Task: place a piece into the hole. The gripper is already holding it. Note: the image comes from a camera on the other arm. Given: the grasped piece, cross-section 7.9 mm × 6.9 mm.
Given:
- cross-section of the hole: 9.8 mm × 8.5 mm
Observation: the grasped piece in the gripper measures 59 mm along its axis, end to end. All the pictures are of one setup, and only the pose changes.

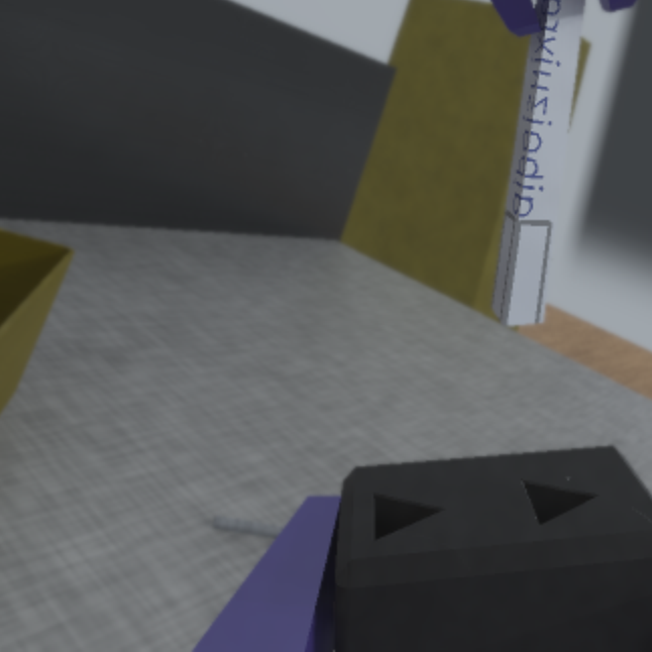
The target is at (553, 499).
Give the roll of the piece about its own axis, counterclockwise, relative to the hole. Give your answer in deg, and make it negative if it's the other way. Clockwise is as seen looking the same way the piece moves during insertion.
+3
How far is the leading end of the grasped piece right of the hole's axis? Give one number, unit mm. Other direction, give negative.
-4
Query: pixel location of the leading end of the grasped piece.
(512, 318)

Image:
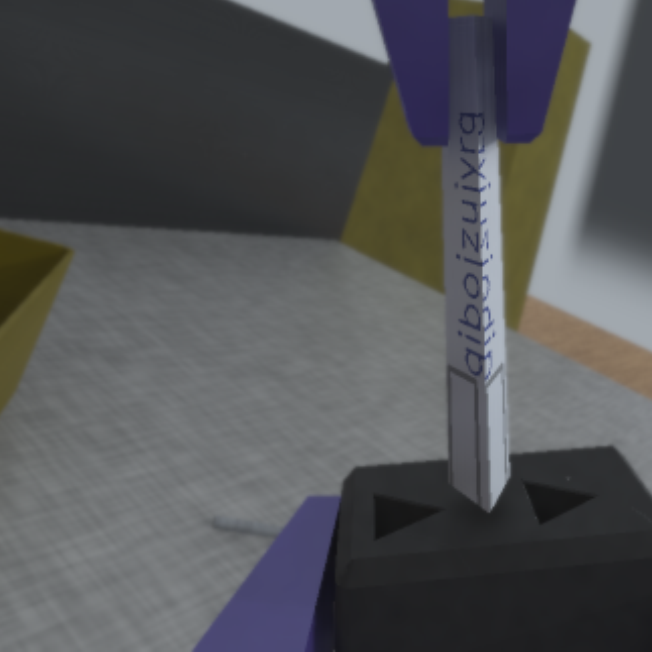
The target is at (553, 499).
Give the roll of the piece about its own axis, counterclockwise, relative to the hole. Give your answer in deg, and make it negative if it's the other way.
+32
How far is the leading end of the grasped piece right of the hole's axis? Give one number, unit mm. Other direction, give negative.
-9
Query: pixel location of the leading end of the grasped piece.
(482, 490)
